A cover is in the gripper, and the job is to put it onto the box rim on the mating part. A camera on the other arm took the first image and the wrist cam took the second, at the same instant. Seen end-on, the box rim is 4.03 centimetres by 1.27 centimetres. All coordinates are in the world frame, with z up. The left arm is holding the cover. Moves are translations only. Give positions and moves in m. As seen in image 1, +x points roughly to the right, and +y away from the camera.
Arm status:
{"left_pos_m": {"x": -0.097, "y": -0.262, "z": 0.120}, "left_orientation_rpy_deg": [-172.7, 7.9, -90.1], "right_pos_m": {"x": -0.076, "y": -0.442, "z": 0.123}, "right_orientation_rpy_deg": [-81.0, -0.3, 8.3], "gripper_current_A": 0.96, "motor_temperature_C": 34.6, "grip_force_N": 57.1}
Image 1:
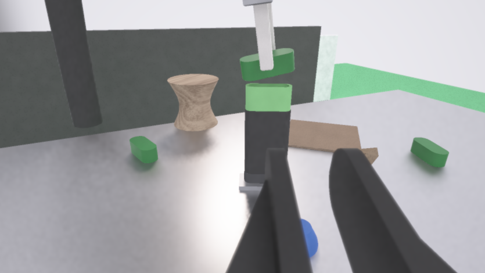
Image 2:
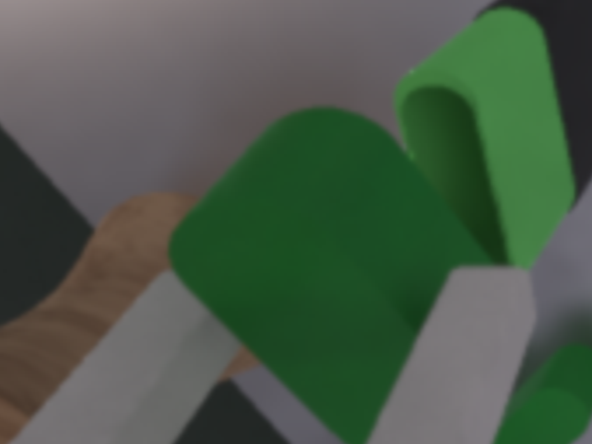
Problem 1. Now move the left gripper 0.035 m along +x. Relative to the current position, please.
{"x": 0.035, "y": 0.000, "z": 0.000}
